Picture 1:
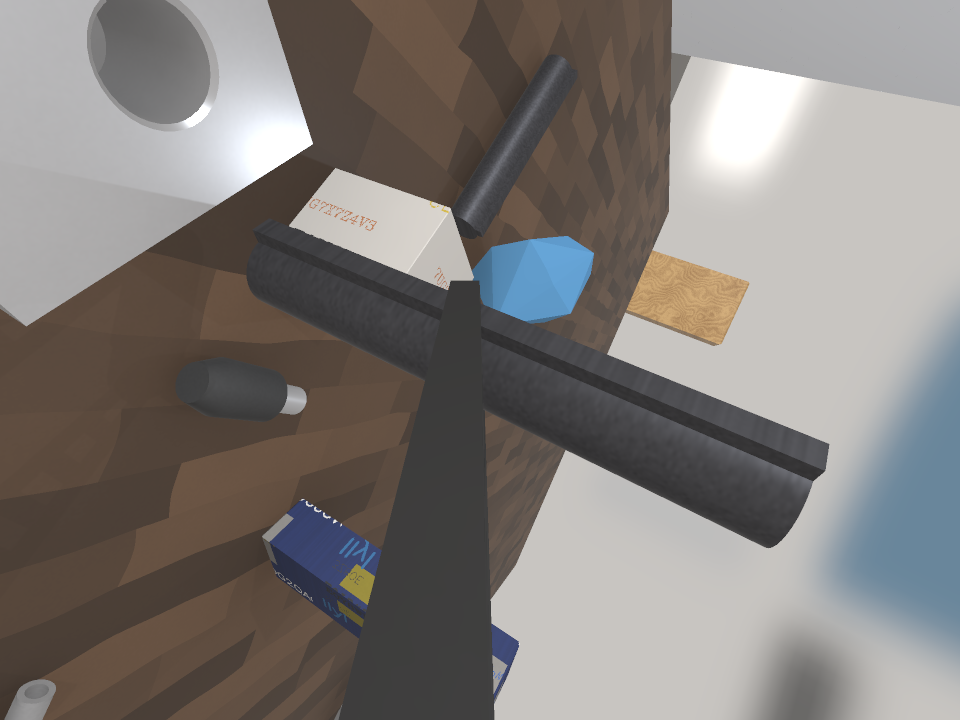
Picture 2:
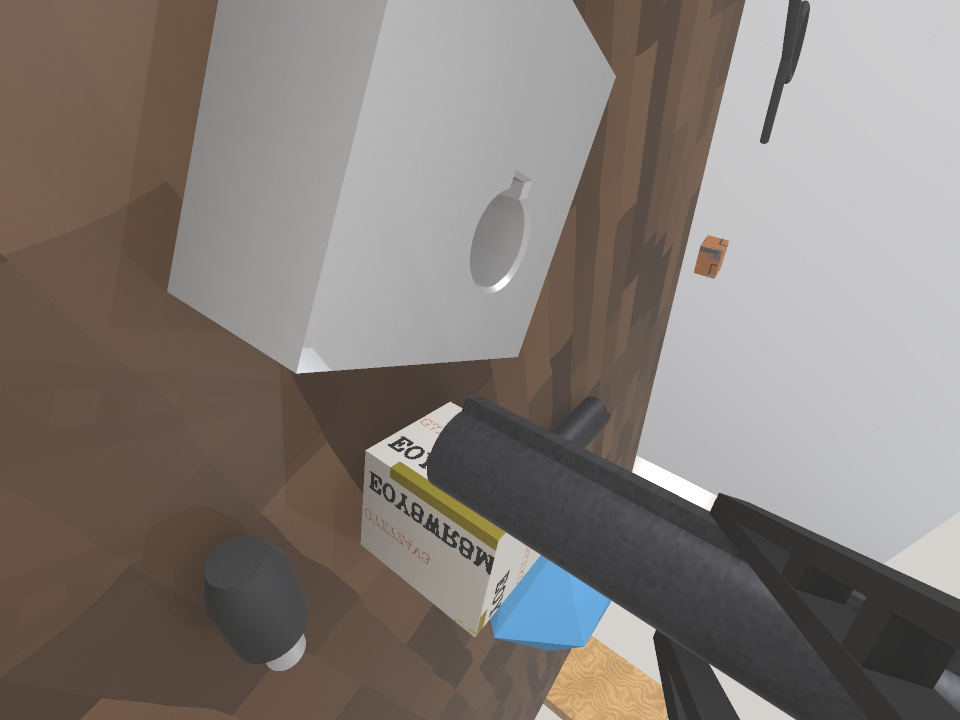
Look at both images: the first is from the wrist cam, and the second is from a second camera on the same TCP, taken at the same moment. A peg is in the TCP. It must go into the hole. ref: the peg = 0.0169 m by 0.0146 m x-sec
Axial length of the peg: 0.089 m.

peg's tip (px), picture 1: [280, 267]
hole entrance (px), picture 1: [160, 63]
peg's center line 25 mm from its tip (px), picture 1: [385, 314]
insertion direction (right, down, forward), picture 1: [-0.86, -0.39, 0.32]
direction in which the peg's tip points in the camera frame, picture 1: [-0.86, -0.38, 0.33]
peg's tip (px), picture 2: [455, 447]
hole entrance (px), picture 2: [502, 243]
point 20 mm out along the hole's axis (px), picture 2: [621, 282]
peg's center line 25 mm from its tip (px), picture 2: [586, 523]
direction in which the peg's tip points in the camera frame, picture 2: [-0.81, -0.36, 0.46]
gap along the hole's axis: 2.7 mm
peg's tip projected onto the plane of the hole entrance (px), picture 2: [443, 439]
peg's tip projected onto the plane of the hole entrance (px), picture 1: [270, 262]

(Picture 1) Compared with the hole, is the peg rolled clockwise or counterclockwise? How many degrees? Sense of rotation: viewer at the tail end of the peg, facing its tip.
1 deg clockwise

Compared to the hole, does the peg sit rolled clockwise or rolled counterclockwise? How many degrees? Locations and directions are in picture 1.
1 deg clockwise

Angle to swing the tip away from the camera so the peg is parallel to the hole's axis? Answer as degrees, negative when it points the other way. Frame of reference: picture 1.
-1

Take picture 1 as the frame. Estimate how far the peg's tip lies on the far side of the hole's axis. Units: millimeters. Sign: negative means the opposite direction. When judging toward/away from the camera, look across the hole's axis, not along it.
27.0

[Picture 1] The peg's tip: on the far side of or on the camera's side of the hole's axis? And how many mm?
27.0 mm to the far side
